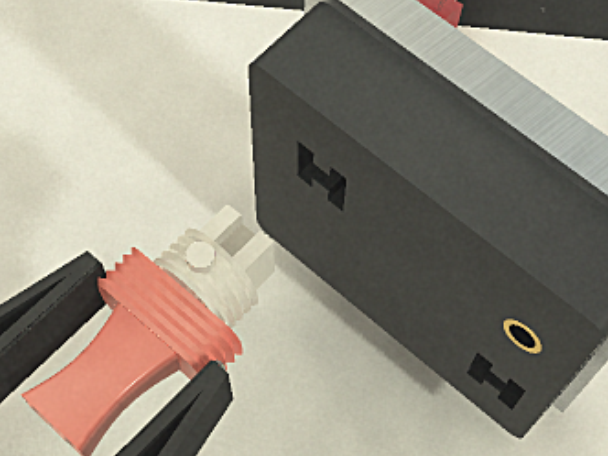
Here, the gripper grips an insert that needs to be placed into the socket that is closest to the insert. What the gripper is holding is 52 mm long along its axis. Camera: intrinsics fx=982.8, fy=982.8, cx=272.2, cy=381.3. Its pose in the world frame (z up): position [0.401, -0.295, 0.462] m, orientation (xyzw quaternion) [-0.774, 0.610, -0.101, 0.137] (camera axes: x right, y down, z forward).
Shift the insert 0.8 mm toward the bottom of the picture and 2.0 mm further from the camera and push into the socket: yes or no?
Yes. It's already straight, so go ahead.

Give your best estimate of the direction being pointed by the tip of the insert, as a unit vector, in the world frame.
[0.87, -0.49, 0.00]

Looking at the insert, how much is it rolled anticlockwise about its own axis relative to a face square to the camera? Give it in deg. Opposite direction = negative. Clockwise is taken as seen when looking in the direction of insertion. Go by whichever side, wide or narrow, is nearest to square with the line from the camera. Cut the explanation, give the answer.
22.3

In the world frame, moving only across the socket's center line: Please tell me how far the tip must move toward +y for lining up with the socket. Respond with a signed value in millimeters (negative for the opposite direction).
0.0

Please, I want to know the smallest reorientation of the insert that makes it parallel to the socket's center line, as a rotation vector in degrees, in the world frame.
[0, 0, 0]

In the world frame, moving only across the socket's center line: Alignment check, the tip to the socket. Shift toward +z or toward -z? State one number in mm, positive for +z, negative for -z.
-2.1

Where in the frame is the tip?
[252, 237]

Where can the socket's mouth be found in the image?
[320, 177]

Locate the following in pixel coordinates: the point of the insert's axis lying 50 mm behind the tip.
[62, 420]

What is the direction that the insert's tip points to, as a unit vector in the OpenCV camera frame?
[0.68, -0.69, 0.24]

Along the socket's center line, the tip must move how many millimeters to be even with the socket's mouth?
19.8 mm

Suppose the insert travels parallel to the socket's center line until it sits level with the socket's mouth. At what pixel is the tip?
[321, 171]

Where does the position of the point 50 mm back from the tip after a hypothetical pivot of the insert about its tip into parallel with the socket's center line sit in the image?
[62, 420]
